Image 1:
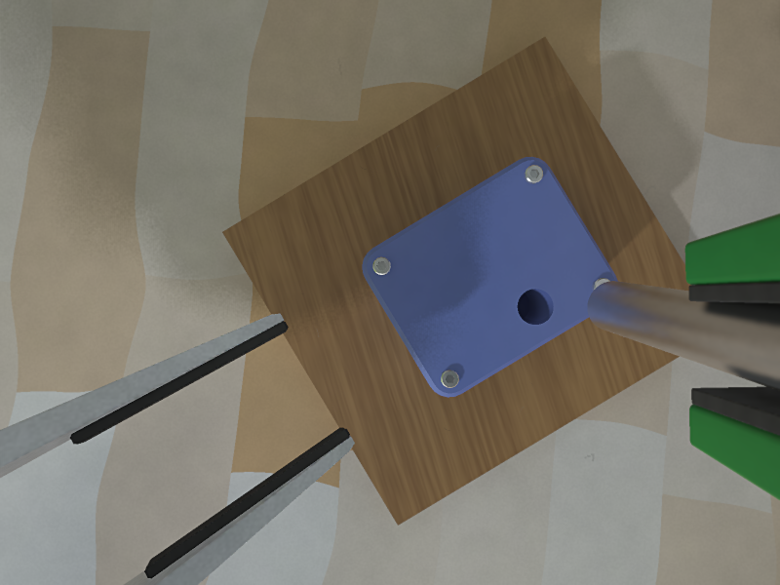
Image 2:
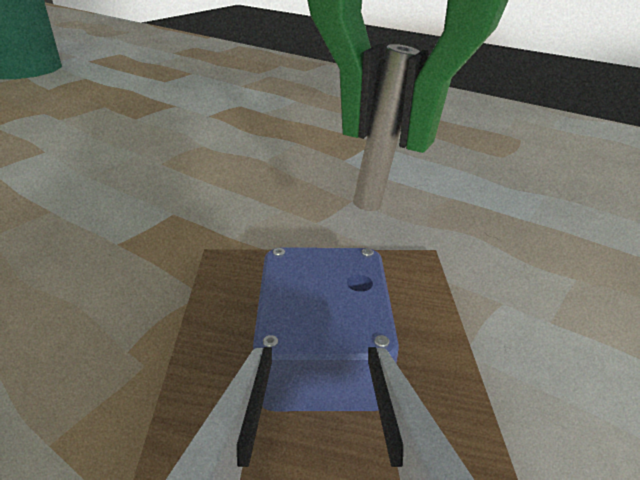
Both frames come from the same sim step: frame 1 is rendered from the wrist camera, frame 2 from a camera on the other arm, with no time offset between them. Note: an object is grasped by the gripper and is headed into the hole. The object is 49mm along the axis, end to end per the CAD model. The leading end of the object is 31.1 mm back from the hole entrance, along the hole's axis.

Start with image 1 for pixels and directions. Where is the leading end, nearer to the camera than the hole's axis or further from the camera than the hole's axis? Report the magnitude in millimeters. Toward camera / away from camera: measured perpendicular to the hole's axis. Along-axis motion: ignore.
2.9 mm further
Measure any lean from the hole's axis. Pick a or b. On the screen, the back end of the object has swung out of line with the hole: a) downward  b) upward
a
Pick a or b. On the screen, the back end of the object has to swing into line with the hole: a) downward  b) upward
b
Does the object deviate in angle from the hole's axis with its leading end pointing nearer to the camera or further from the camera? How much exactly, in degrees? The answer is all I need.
4 degrees nearer
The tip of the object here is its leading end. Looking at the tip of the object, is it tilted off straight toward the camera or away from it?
Toward
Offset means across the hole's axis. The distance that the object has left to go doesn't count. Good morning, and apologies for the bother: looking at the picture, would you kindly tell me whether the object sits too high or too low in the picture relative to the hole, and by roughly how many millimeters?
Too high, by 1.2 mm
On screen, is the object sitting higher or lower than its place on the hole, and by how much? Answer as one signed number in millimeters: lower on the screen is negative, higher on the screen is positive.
+1.2 mm
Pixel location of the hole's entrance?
(535, 306)
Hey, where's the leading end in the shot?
(611, 305)
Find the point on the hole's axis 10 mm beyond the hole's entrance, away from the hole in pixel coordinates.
(550, 308)
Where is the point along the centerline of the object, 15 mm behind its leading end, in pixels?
(673, 320)
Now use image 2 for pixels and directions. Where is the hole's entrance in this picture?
(359, 283)
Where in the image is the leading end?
(366, 203)
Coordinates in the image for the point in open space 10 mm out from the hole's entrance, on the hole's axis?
(361, 260)
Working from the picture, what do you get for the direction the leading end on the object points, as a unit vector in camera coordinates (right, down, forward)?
[-0.15, 0.81, 0.57]
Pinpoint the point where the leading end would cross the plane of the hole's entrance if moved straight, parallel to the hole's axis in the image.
(360, 277)
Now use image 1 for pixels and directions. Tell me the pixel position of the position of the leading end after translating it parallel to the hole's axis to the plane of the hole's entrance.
(546, 302)
